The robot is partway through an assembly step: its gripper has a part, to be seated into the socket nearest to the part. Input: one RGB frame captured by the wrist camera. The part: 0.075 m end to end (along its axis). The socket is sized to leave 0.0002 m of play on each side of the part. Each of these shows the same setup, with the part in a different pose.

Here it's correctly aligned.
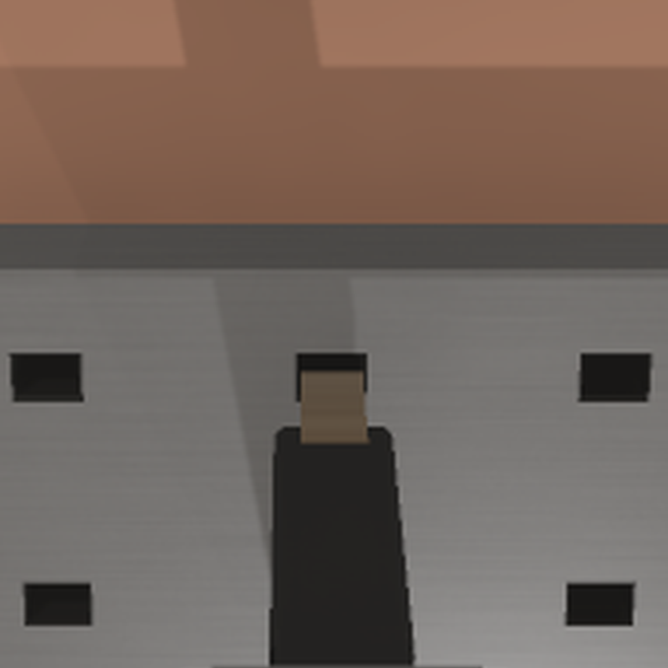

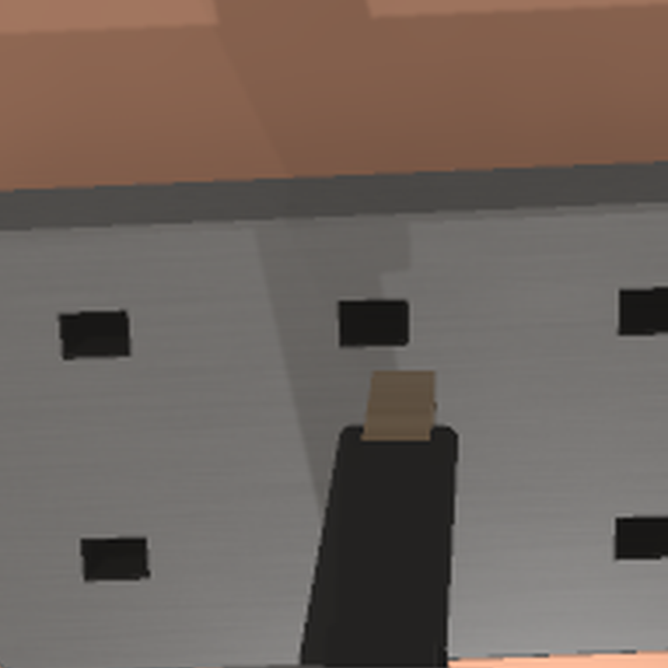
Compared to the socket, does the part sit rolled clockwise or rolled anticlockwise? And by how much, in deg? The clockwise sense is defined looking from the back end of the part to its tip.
clockwise, 0.4°
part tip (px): (404, 389)
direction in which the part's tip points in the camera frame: [0.09, -0.40, 0.91]
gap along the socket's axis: 7.7 mm

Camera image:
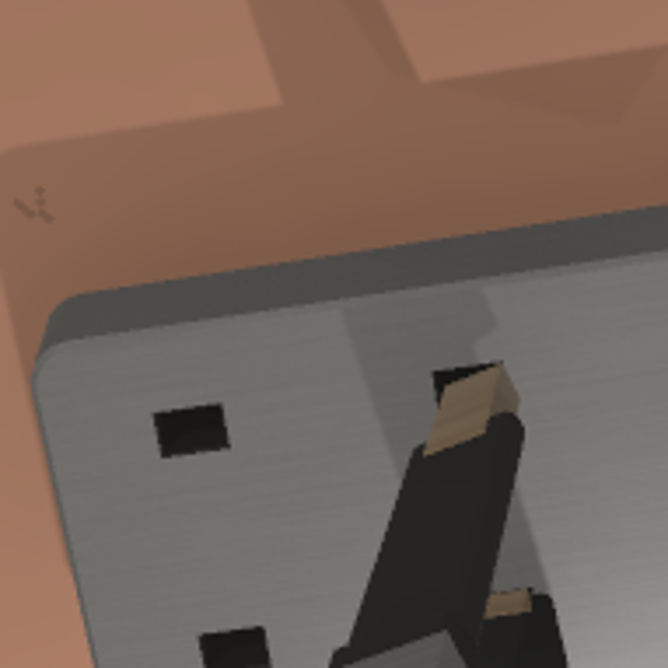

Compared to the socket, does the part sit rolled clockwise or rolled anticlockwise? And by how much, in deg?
anticlockwise, 18.6°
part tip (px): (483, 391)
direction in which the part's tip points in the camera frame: [0.19, -0.40, 0.90]
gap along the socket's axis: 3.6 mm

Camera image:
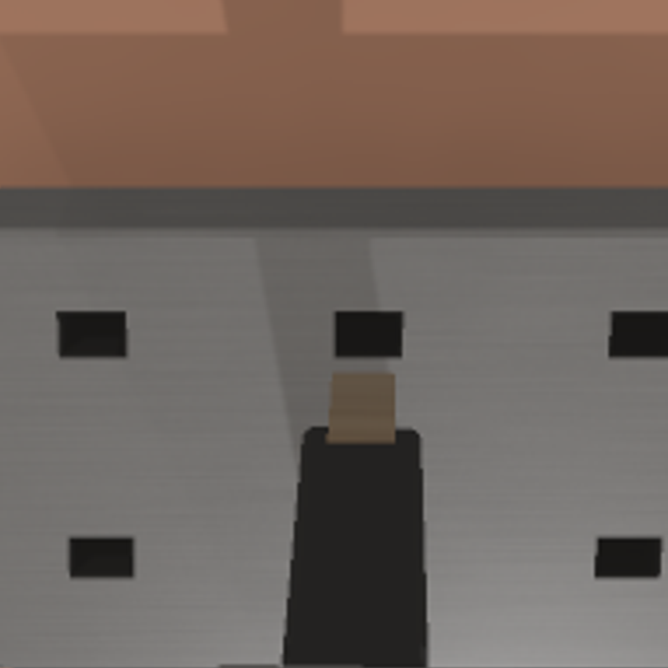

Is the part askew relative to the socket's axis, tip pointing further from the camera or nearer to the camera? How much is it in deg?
further, 0.2°

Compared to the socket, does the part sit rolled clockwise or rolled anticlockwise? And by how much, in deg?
0.0°
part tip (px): (363, 391)
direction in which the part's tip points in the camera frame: [0.04, -0.40, 0.92]
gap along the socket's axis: 9.3 mm

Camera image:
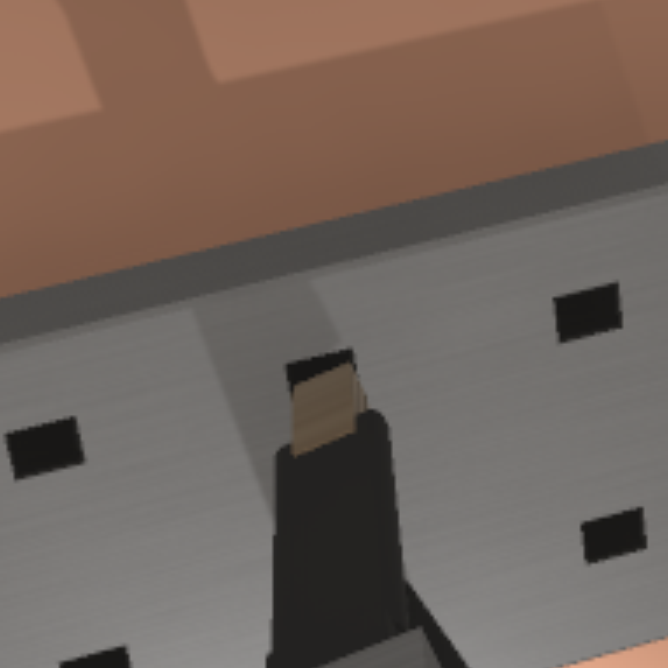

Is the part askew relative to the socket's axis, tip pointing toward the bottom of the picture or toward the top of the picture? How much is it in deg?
up, 2.8°

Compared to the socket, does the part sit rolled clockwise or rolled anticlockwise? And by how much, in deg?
anticlockwise, 15.8°
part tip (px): (330, 390)
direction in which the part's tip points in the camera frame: [0.00, -0.40, 0.92]
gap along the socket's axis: 2.7 mm
